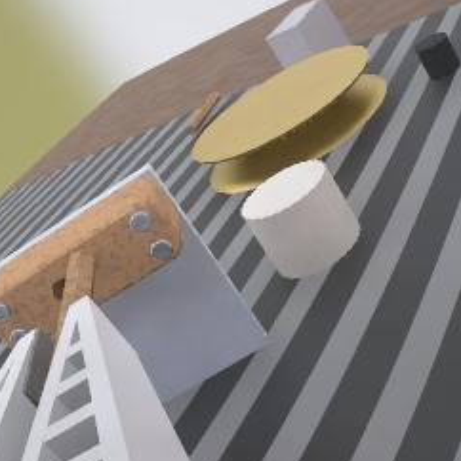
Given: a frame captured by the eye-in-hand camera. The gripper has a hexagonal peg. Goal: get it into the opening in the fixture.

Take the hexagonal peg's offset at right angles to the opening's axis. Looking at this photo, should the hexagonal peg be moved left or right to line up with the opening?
It should be moved left.
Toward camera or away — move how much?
8.8 mm away from the camera.
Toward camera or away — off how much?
8.8 mm toward the camera.
